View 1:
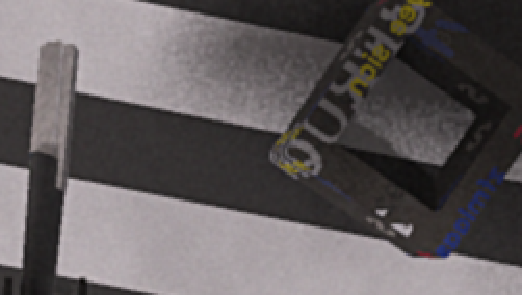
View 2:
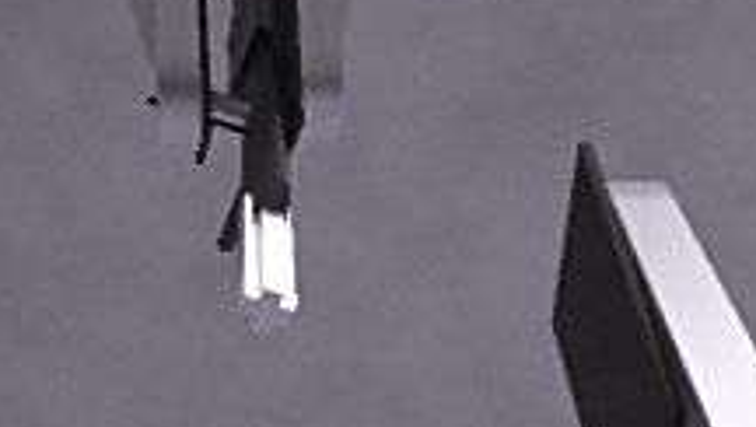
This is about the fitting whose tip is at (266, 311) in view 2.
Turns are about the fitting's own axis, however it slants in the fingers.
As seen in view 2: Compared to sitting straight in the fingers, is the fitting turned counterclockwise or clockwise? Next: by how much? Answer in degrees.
Clockwise, 20 deg
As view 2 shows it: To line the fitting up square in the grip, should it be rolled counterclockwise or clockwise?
Counterclockwise
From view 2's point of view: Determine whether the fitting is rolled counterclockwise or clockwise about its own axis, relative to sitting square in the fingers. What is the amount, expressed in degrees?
Clockwise, 20 deg
